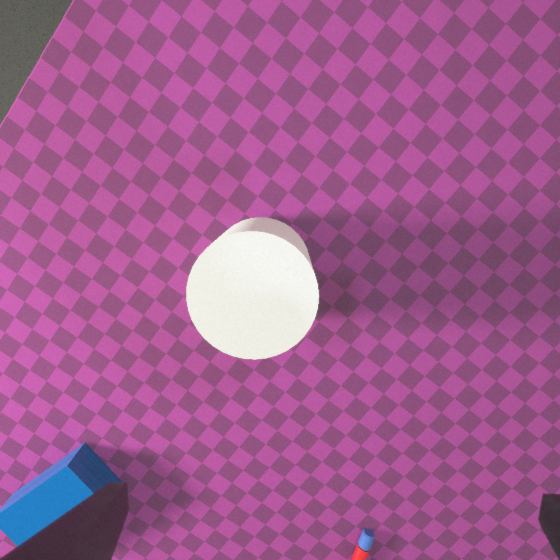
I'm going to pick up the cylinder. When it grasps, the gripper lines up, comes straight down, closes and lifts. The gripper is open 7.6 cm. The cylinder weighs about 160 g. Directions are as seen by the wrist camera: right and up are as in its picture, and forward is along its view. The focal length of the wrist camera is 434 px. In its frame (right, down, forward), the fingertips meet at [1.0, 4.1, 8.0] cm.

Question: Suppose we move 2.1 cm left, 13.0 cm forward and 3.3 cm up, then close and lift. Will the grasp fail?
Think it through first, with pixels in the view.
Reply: Open fingertips: [178, 293] and [335, 296]
Their height above the table: 4.6 cm
Way in: clear.
The fingers overlap it by 2.2 cm from their tips.
Width at the pads: 5.6 cm
Once gripped, the pads press on it head-on.
Weight: about 160 g
Center of mass: [257, 279], 0.5 cm horizontally from the middle of where it's gripped
The pads can hold that.
Answer: No

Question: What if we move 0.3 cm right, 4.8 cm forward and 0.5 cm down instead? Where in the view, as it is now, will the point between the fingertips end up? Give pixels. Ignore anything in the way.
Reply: [324, 435]

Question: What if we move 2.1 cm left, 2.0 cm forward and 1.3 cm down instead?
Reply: [232, 512]

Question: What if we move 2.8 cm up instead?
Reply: [333, 347]
